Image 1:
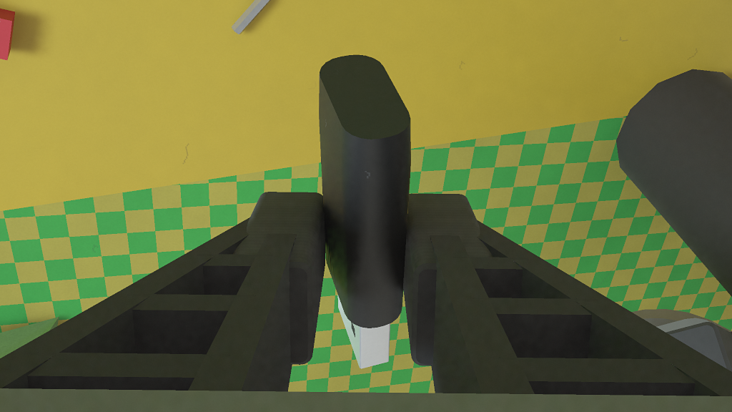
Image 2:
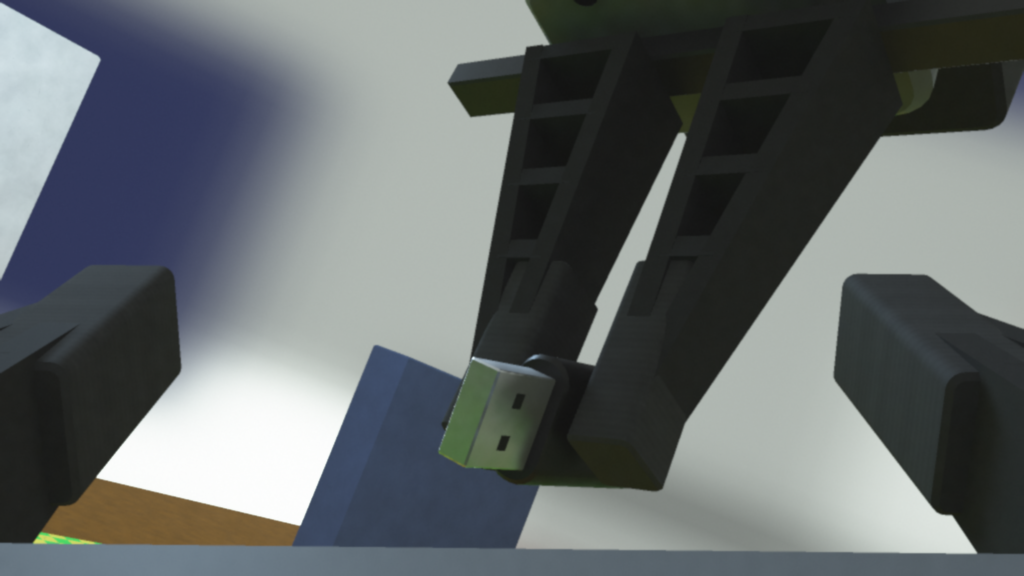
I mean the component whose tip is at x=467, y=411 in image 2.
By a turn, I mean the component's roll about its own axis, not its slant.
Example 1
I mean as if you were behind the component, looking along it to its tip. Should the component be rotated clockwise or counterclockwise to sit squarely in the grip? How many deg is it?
17° clockwise
